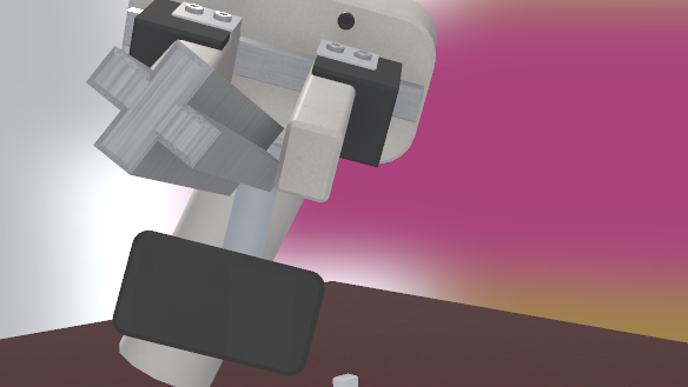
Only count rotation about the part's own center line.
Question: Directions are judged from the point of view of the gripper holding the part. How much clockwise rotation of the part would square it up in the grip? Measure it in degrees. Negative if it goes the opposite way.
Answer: 24.8
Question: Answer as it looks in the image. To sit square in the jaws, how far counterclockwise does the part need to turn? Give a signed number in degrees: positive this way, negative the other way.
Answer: 24.8
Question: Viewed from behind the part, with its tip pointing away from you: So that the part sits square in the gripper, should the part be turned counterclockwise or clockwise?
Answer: Clockwise
